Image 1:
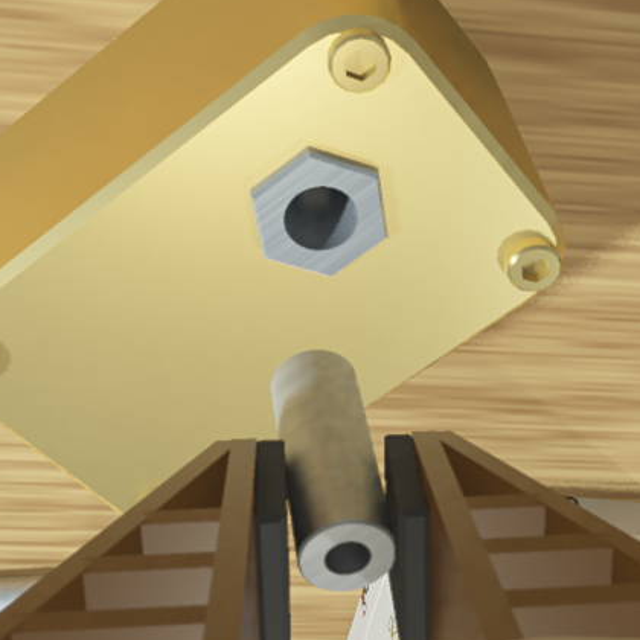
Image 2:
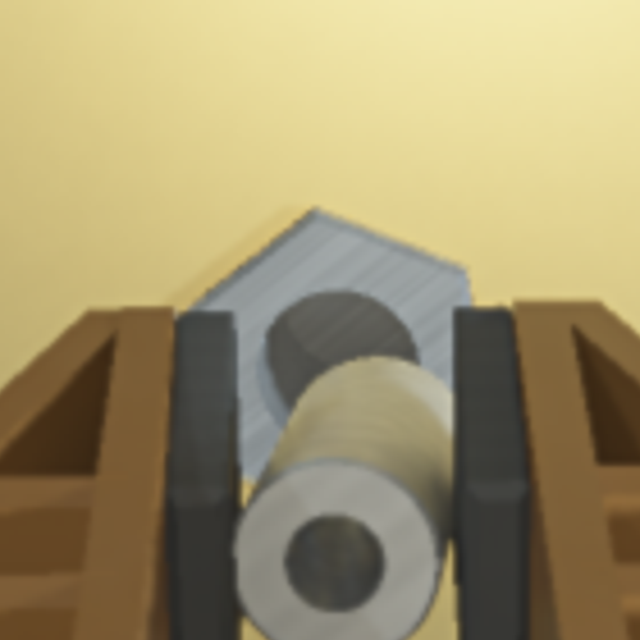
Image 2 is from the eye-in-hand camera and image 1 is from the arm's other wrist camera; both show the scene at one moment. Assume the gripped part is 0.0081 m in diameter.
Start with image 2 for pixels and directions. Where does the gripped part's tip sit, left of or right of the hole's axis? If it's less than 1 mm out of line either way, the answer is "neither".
right
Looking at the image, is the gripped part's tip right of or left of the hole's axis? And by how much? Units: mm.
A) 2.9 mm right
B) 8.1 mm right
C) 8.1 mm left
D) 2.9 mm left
A
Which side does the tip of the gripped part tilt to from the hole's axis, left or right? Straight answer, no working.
right
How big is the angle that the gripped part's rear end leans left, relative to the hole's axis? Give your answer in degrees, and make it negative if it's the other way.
3
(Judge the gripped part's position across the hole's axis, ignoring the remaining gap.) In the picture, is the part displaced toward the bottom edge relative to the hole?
No
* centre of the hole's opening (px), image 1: (320, 218)
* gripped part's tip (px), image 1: (314, 384)
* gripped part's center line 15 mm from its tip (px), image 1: (335, 495)
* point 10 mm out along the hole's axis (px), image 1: (328, 268)
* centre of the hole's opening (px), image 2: (338, 371)
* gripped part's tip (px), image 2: (378, 449)
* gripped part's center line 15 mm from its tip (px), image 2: (350, 522)
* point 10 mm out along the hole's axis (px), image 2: (329, 408)
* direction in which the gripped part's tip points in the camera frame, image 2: [0.08, -0.17, 0.98]
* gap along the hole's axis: 27.2 mm
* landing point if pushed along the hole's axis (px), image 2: (395, 341)
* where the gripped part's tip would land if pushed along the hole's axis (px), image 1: (295, 231)
